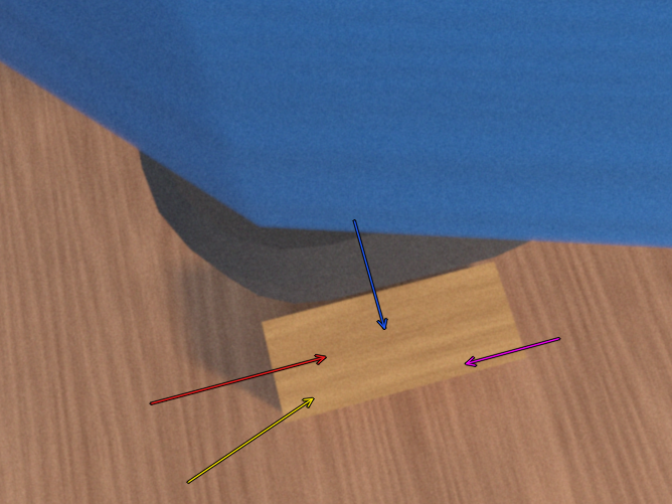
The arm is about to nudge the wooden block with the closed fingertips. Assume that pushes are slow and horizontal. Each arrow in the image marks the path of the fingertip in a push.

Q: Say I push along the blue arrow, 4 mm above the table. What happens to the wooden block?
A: It slides along with almost no turn.
